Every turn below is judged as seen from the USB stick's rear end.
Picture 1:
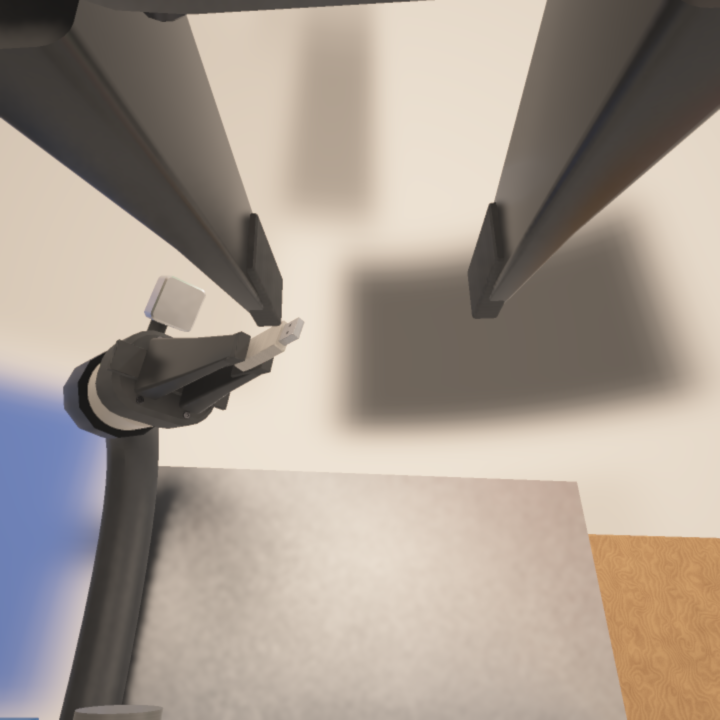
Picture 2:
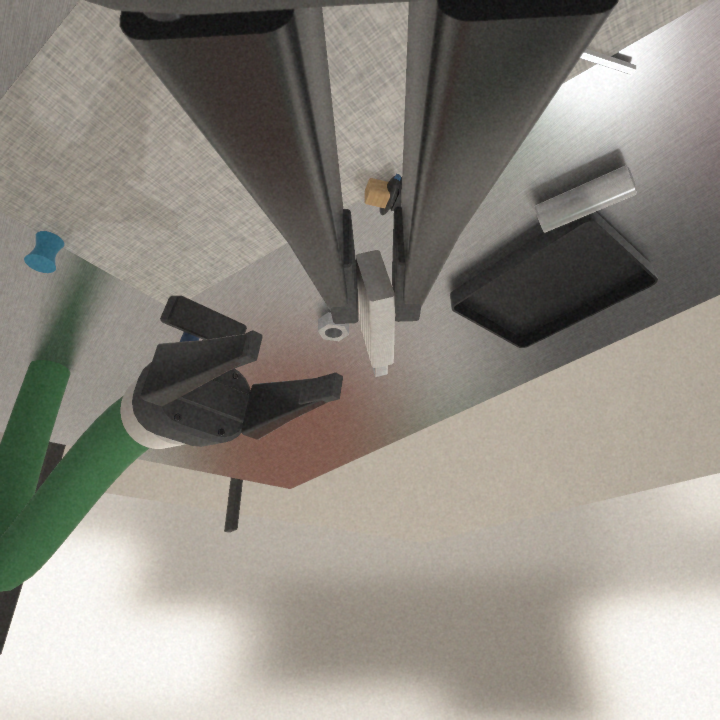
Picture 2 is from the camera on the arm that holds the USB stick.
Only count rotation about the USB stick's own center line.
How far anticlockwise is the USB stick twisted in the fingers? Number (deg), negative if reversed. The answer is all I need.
13
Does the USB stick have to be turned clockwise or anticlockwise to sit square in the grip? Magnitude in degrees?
Clockwise, 13°
